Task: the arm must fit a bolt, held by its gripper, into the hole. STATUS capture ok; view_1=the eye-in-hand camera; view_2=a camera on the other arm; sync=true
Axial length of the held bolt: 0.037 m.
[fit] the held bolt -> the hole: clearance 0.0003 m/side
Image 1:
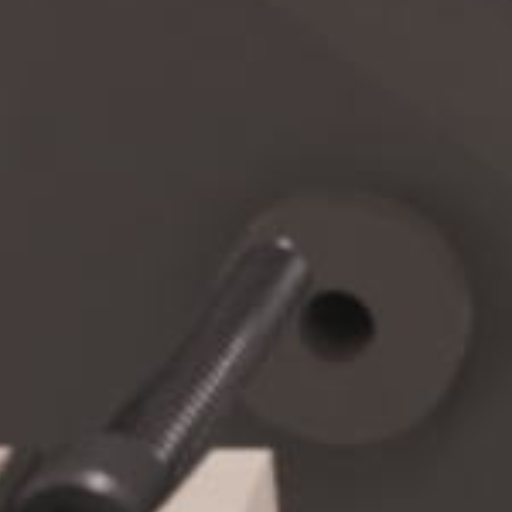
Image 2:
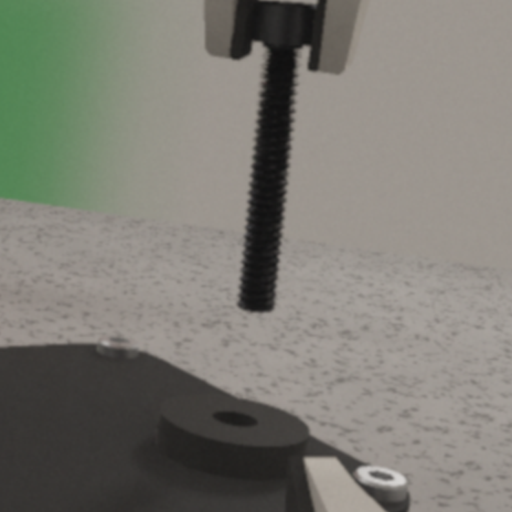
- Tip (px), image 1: (277, 272)
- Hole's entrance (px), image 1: (335, 326)
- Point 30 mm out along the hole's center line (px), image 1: (237, 498)
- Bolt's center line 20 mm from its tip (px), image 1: (183, 401)
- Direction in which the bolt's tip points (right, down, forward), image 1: [0.06, -0.36, 0.93]
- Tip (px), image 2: (255, 308)
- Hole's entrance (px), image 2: (235, 418)
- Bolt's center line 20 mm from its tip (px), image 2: (272, 147)
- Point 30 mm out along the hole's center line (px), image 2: (276, 171)
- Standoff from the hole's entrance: 12 mm
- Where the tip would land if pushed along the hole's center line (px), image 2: (240, 399)
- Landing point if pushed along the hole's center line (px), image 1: (314, 219)
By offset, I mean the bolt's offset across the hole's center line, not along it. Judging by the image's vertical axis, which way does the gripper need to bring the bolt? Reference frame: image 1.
Down
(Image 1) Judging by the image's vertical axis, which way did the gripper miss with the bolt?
Up
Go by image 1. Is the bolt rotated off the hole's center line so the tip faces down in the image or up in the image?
Up
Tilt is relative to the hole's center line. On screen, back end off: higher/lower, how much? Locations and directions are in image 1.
Lower, 3°
